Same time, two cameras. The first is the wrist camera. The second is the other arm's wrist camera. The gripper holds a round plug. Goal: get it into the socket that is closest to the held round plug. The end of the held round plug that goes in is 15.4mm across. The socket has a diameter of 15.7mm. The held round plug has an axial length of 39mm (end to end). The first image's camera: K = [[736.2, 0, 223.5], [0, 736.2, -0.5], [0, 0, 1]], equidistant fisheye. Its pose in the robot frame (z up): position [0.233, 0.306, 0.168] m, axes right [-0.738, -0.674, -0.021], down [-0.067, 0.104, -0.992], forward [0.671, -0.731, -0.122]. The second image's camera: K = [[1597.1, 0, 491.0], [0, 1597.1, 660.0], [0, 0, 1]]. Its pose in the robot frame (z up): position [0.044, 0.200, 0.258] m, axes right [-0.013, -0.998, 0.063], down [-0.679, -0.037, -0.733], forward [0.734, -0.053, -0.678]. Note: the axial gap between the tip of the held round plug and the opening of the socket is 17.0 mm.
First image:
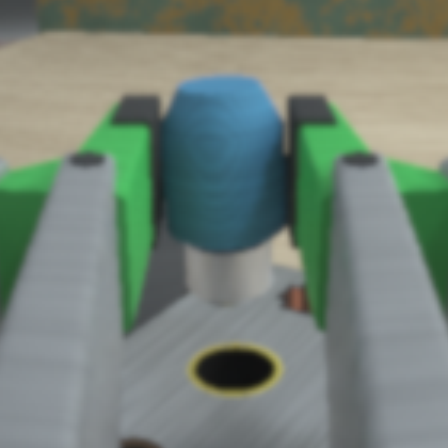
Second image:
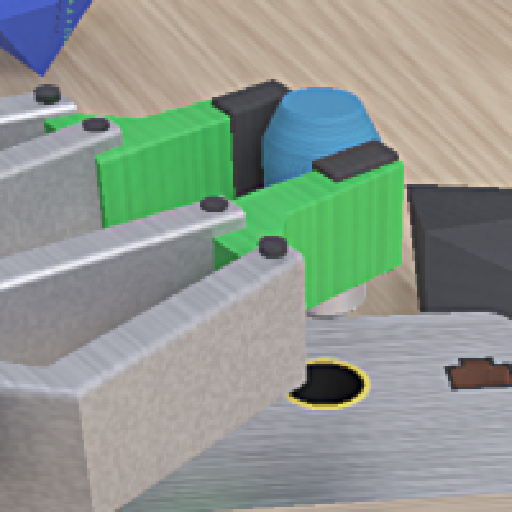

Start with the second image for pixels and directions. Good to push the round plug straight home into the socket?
No. Tilt the round plug's rear end 2 degrees toward the viewer, pivoting on its lower end. Shift the round plug 0.8 mm toward the viewer. Then push it straight in.
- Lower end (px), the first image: (231, 292)
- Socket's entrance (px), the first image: (235, 368)
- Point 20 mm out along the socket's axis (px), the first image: (233, 280)
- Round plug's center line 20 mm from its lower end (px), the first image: (225, 192)
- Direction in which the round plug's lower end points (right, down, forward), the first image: [0.05, 0.99, 0.10]
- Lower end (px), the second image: (325, 305)
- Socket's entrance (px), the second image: (324, 383)
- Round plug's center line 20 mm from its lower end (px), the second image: (323, 206)
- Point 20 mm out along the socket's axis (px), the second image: (323, 293)
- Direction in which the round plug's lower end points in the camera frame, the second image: [-0.05, 0.76, 0.65]
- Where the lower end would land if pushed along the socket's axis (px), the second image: (325, 381)
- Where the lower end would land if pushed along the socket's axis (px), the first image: (232, 366)
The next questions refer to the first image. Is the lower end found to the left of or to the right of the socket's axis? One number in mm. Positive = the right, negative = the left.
-0.5
